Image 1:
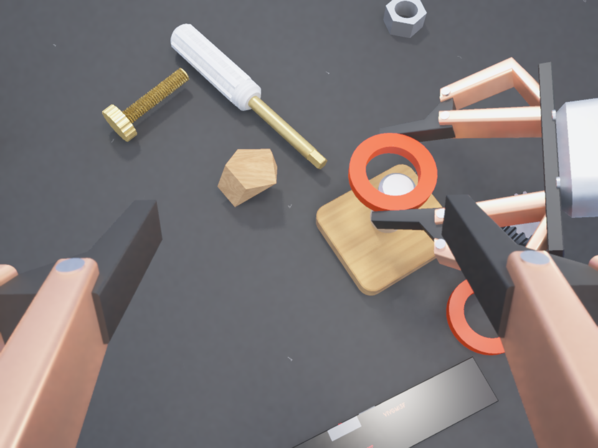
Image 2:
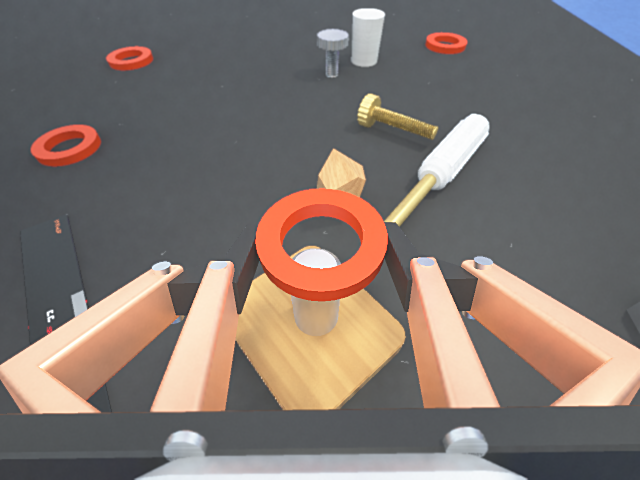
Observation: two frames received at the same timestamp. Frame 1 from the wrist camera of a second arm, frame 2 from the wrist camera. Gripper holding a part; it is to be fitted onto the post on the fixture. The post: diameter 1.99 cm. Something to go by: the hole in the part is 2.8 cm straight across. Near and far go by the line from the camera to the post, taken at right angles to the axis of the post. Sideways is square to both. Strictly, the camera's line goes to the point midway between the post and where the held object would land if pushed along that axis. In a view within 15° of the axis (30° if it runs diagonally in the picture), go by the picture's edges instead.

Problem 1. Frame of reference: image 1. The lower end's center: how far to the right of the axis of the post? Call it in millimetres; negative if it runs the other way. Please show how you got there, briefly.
Lower end at (390, 176), post at (398, 187)
Gap along the axis ≈ 6.2 mm
Pushed straight on, it lands at (389, 182)
Its miss has a component of 10.6 px left
Scale that way ≈ 1.92 px/mm
Offset = 10.6 / 1.92 = 5.5 mm
=> -5.5
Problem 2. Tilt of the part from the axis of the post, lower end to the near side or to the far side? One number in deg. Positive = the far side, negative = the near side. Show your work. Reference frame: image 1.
Lower end at (390, 176)
10 mm back along its center line: (394, 167)
If it were straight, that would be at (394, 166)
The difference has a component of 0.1 px to the near side
At about 1.74 px/mm, that's 0.1 / 1.74 = 0.1 mm
Its top leans asin(0.1 / 10) = 1° that way, so its lower end points to the far side
=> +1
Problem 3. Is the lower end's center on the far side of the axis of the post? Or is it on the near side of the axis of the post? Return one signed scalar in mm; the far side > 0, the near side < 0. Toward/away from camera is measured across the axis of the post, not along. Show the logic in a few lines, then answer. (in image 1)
Image 1: lower end at (390, 176), post at (398, 187)
Image 2: lower end at (321, 245), post at (314, 267)
Let g be the gap along the axis, d the offset away from image 1's camera, and s the offset to the right in image 1
s ≈ -5.5 mm
In image 1 it looks 4.0 mm out along the axis: 0.49 g + 0.87 d + 0.02 s = 4.0
In image 2 it looks 7.6 mm out along the axis: 0.56 g - 0.22 d - 0.8 s = 7.6
Solving: g = 6.2 mm, d = 1.2 mm
=> +1.2
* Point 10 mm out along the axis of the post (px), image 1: (401, 178)
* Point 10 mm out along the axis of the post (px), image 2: (314, 250)
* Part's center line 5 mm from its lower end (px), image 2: (321, 236)
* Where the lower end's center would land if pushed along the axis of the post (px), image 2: (321, 255)
